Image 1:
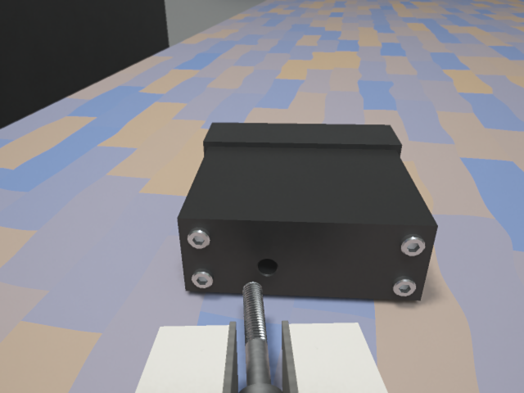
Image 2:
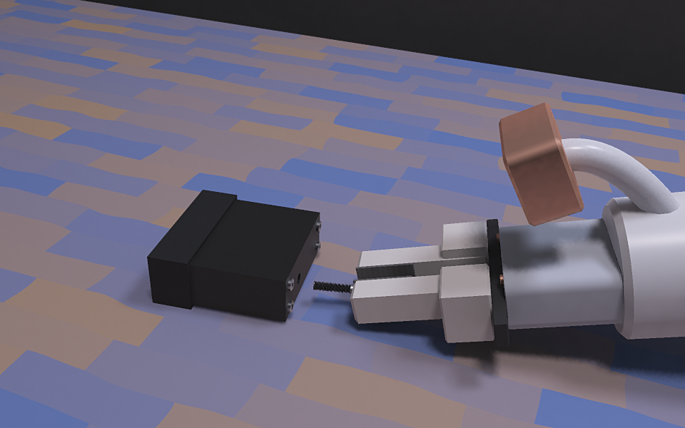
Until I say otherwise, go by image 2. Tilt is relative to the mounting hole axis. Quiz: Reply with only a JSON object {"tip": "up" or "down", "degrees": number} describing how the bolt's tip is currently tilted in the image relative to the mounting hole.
{"tip": "down", "degrees": 4.2}
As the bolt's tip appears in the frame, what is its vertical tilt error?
Tip tilted down
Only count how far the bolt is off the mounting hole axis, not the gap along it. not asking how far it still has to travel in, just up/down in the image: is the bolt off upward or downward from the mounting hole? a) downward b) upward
a
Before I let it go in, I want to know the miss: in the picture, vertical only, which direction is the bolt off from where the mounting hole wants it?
Down
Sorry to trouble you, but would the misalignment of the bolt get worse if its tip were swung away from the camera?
No
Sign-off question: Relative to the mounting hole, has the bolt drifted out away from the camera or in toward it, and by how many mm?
In toward the camera, 2.7 mm
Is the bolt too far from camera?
No
